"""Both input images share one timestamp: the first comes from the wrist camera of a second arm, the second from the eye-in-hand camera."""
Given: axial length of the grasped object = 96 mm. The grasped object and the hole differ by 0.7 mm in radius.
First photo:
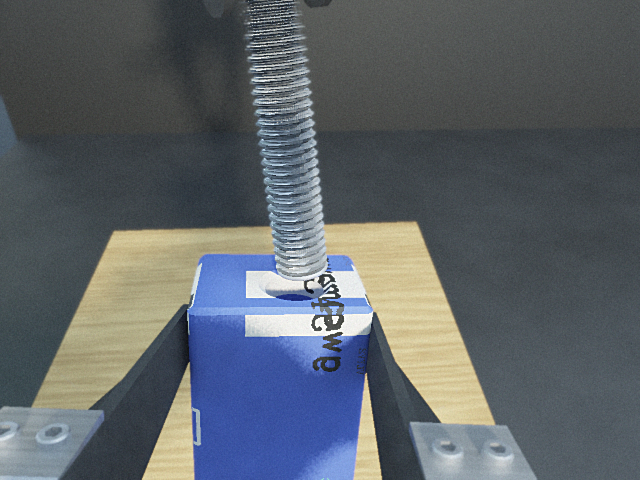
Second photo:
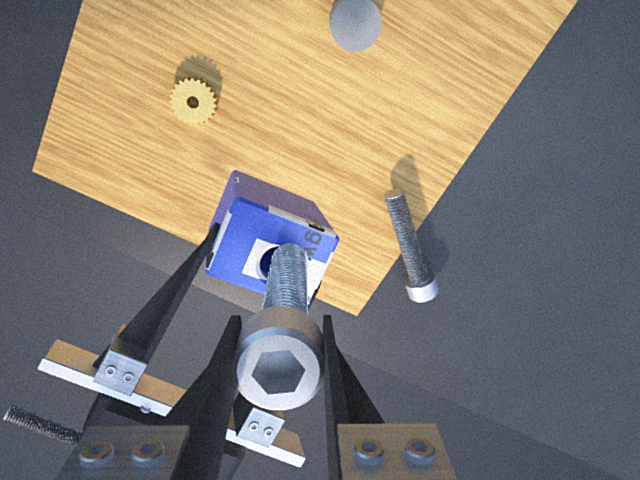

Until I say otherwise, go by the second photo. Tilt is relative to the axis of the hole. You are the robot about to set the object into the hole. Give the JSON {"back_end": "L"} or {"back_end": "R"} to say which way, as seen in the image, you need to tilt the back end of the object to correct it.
{"back_end": "R"}

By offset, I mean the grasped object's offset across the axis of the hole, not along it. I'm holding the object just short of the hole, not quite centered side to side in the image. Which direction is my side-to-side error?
Rightward.

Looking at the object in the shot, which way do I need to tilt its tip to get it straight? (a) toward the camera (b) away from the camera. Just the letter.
a

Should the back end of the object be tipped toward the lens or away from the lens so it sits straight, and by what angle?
Away from the lens, 4.6°

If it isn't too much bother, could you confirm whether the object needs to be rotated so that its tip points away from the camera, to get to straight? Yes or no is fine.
No

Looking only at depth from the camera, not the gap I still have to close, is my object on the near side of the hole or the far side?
It's on the near side.

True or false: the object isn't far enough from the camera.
True
